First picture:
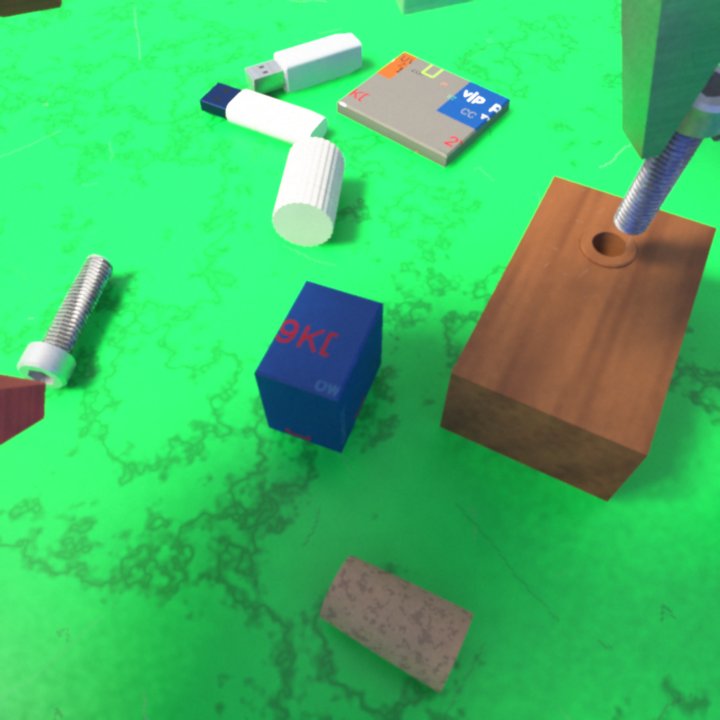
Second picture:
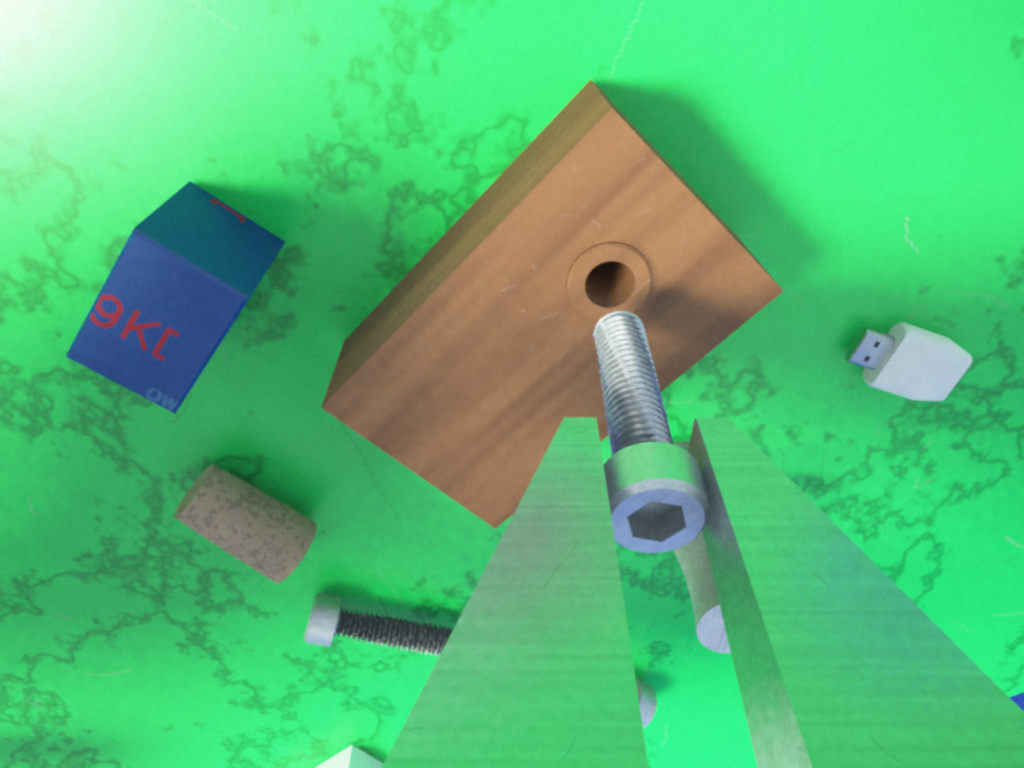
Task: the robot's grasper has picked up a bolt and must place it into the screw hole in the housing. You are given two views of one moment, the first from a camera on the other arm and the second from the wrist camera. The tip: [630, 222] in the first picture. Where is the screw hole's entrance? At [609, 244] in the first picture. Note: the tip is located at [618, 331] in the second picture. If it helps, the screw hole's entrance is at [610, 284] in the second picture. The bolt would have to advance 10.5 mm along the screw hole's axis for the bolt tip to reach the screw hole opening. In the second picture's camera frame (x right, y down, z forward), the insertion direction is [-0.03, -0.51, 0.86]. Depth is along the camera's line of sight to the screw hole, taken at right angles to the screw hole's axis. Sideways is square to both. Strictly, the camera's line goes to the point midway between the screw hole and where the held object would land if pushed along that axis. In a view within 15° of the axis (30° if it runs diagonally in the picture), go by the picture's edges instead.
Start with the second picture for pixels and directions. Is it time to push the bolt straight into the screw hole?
No. Swing the bolt's rear end 4.3° right and 5.7° toward the camera, pivoting on its tip. Move the bolt 1.1 mm right and 3.0 mm toward the camera. Then slide it straight in.

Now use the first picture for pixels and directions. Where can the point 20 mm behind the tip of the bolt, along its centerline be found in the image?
[666, 160]

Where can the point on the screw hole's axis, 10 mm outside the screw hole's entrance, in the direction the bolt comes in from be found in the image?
[622, 214]

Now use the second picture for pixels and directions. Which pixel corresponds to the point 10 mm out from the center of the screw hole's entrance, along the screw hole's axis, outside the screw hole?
[619, 311]

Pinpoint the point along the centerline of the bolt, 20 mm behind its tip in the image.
[635, 414]

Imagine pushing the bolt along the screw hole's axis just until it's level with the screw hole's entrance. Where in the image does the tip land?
[609, 302]

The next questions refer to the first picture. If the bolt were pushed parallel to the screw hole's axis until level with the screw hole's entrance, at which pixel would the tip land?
[615, 253]

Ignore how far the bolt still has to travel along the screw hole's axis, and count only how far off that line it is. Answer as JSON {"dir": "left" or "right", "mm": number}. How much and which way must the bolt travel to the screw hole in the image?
{"dir": "left", "mm": 2.3}
